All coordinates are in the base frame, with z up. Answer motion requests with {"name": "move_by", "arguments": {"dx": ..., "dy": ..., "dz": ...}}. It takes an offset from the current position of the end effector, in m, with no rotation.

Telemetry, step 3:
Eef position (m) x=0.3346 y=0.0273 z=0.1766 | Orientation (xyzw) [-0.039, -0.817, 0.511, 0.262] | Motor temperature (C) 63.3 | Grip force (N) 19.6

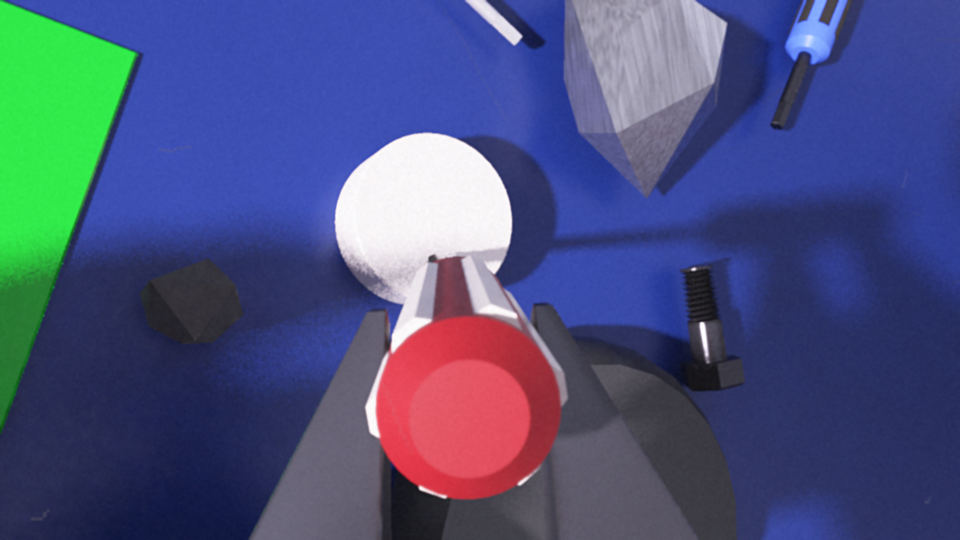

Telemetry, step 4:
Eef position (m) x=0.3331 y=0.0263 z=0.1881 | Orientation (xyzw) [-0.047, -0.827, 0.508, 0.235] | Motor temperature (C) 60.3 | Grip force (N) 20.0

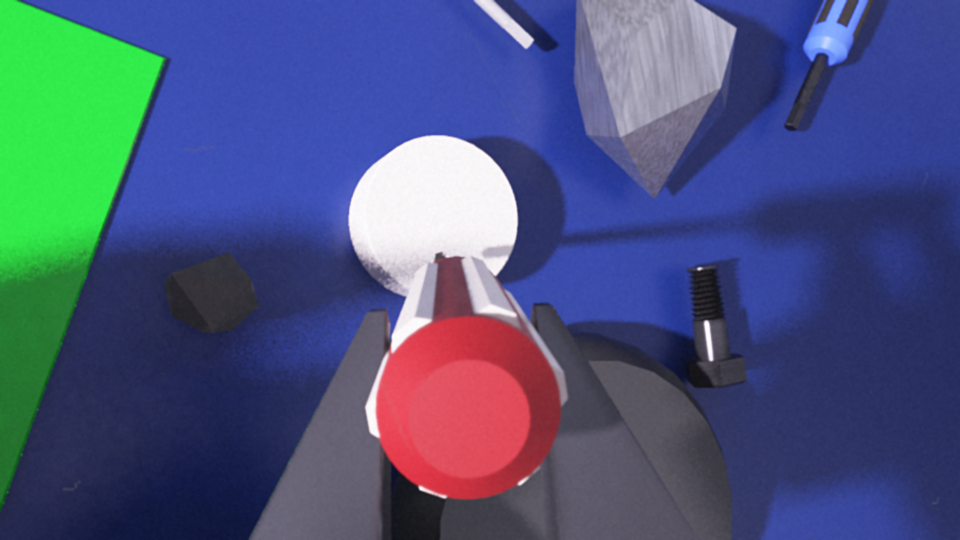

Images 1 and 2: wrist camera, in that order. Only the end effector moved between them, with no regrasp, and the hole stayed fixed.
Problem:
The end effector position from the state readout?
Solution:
x=0.3331 y=0.0263 z=0.1881

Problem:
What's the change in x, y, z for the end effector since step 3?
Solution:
x=-0.0015 y=-0.0010 z=0.0115

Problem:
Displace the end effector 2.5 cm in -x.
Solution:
{"name": "move_by", "arguments": {"dx": -0.0250, "dy": 0.0000, "dz": 0.0000}}
